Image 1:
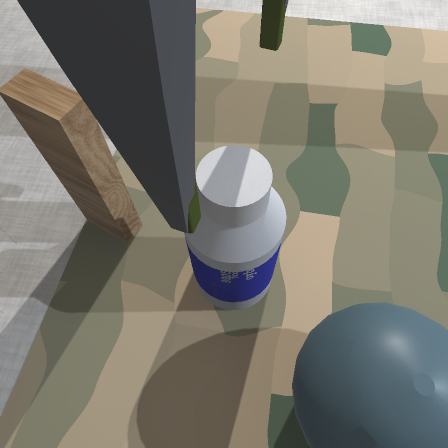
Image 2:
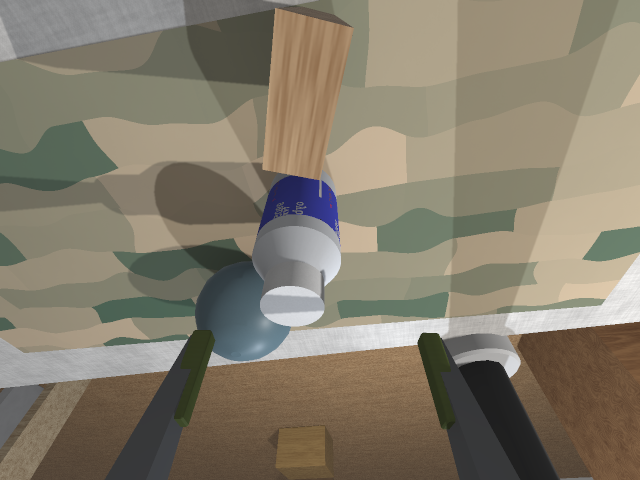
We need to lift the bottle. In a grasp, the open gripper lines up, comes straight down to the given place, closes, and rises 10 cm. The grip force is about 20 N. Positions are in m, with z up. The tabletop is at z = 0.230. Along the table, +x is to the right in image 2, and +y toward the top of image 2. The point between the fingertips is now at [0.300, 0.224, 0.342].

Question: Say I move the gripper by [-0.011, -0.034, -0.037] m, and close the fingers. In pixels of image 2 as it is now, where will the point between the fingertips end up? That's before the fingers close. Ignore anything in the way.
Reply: [298, 310]

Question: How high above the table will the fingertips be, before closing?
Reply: 0.075 m

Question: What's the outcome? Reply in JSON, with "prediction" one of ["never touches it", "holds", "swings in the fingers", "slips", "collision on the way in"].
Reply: {"prediction": "never touches it"}

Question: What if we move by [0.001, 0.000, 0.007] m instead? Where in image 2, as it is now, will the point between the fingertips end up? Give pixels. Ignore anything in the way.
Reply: [318, 353]

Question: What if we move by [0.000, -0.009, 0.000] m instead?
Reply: [316, 349]

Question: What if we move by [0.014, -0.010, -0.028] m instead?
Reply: [346, 296]

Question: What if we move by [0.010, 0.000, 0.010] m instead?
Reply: [343, 360]
